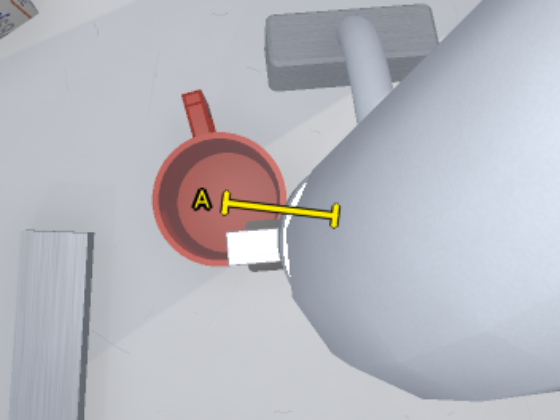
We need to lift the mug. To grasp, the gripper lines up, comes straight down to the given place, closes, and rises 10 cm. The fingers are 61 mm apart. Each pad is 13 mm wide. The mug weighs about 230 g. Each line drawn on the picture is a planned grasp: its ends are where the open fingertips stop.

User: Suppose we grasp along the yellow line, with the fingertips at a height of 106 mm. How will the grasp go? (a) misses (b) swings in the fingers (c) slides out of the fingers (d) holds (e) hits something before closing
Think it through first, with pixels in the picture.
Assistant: Open fingertips: (225, 202) and (335, 215)
Way in: clear.
Between the pads: nothing. They close 4 mm short of it.
Answer: a
